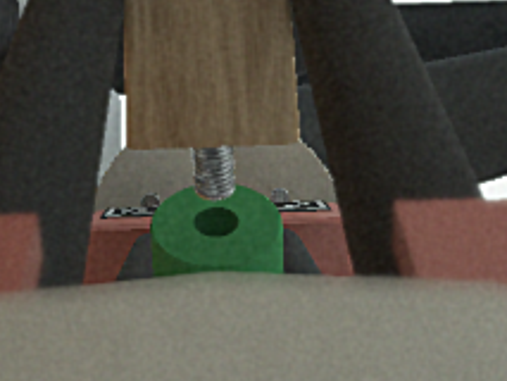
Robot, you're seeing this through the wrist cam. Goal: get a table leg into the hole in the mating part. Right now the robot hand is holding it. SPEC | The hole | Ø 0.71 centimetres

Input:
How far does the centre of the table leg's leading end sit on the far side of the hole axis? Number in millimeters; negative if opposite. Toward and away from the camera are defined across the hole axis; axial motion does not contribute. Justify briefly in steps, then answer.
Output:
Leading end at [214, 188], hole at [216, 221]
Gap along the axis ≈ 11.9 mm
Pushed straight in, it lands at [217, 257]
Its miss has a component of 35.3 px closer to the camera
Scale that way ≈ 4.44 px/mm
Offset = 35.3 / 4.44 = 8.0 mm
=> -8.0

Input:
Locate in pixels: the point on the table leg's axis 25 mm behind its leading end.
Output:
[208, 32]

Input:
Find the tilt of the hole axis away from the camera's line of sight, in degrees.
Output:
52 degrees
